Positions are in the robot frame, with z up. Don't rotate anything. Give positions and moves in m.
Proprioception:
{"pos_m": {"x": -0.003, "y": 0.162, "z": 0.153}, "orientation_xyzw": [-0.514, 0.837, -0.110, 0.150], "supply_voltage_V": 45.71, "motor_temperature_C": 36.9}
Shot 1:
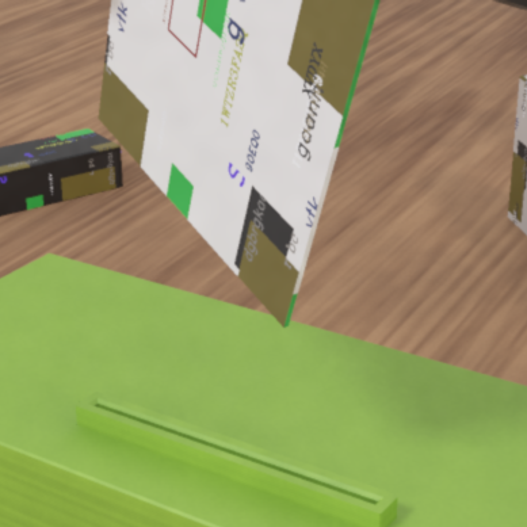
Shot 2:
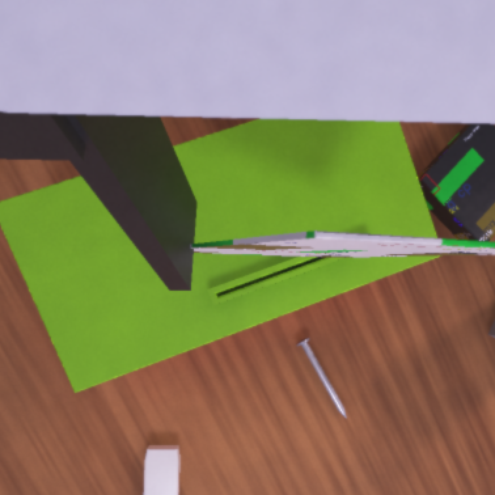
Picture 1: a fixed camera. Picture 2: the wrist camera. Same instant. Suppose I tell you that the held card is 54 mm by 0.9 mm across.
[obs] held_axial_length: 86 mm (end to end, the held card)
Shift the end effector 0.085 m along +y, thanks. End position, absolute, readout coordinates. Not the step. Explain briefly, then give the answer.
Now at {"x": -0.003, "y": 0.162, "z": 0.153}
Move by {"x": 0.000, "y": 0.085, "z": 0.000}
x: -0.003 + 0.000 = -0.003
y: 0.162 + 0.085 = 0.247
z: 0.153 + 0.000 = 0.153
So: {"x": -0.003, "y": 0.247, "z": 0.153}
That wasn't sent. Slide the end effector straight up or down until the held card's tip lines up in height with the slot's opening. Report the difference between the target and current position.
{"x": 0.000, "y": 0.000, "z": -0.035}
